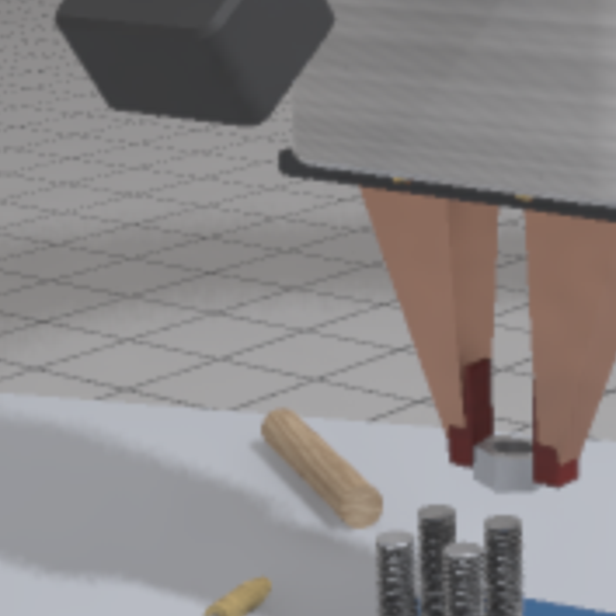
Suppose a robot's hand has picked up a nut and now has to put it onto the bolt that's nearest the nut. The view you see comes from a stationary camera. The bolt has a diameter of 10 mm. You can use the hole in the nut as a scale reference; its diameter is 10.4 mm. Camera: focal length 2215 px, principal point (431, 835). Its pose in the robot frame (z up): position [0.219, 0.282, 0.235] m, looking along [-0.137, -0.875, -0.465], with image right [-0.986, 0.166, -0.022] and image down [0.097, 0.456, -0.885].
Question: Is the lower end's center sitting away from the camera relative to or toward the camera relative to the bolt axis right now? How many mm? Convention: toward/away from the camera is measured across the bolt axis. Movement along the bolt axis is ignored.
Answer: Can't tell exactly from this view: probably between 6.0 mm toward and 5.0 mm away. A closer look or another angle would help.
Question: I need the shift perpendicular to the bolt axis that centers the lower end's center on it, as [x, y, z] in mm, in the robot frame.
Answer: [1.8, -2.1, 0.0]
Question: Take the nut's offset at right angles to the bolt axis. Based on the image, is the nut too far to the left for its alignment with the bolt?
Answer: No
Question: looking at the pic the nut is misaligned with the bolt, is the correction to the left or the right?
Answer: to the left
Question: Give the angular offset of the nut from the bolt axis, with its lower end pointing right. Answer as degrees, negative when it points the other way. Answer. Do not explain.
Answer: -4
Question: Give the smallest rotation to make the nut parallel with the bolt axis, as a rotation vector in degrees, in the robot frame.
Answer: [2, 3, 0]
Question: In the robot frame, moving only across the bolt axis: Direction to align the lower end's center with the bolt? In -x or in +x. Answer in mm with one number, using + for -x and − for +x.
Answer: -1.8
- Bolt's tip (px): (502, 521)
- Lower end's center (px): (511, 480)
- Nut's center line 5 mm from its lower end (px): (512, 461)
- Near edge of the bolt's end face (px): (502, 528)
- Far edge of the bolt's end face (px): (502, 514)
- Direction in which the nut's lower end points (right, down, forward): [-0.04, 0.87, 0.49]
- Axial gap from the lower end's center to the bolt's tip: 10.8 mm
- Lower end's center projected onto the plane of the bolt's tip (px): (511, 523)
